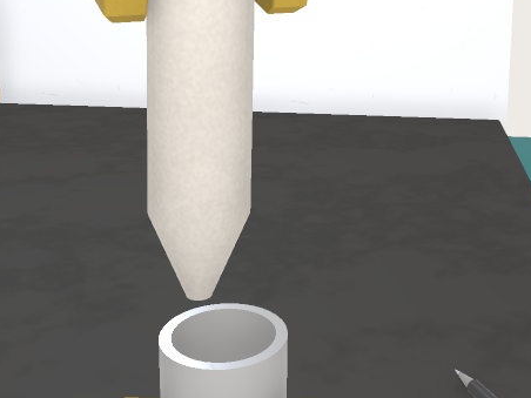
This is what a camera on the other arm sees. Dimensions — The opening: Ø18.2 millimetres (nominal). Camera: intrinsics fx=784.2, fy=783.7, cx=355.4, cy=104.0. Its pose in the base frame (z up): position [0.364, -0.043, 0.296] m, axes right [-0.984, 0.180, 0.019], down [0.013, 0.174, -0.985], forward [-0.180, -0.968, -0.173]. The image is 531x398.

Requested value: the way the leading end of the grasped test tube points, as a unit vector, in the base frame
[0.02, -0.02, -1.00]
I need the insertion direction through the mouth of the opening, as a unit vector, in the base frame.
[0.00, -0.07, -1.00]
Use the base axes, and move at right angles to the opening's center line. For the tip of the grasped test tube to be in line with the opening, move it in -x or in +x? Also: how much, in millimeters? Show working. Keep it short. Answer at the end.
Move right ≈ 4.2 mm, along [-1.00, 0.00, 0.00]
Move away from the camera ≈ 1.6 mm, along [0.00, -1.00, 0.07]
x: 4.2 × -1.0 + 1.6 × 0.0 = -4.2 mm
Final answer: -x, 4.2 mm
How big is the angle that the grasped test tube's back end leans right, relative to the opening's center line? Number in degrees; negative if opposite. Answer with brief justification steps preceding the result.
Leading end at (199, 295)
30 mm back along its center line: (200, 122)
If it were straight, that would be at (196, 124)
The difference has a component of 3.5 px right
At about 6.3 px/mm, that's 3.5 / 6.3 = 0.6 mm
Its back end leans asin(0.6 / 30) = 1° that way, so its leading end points left
Final answer: 1
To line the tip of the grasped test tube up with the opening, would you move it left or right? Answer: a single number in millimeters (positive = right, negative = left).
4.2
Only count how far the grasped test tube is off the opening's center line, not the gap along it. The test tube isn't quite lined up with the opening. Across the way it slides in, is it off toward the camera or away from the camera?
toward
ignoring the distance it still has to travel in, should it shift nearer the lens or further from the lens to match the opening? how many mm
further from the lens, 1.6 mm
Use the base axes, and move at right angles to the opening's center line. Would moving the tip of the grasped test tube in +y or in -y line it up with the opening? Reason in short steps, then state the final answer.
Move right ≈ 4.2 mm, along [-1.00, 0.00, 0.00]
Move away from the camera ≈ 1.6 mm, along [0.00, -1.00, 0.07]
y: 4.2 × 0.0 + 1.6 × -1.0 = -1.6 mm
Final answer: -y
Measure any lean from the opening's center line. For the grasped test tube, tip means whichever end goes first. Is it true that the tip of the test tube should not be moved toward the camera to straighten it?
Yes
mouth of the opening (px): (224, 333)
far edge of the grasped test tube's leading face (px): (199, 289)
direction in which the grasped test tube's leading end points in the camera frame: [-0.04, 0.98, 0.19]
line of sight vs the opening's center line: 60 degrees
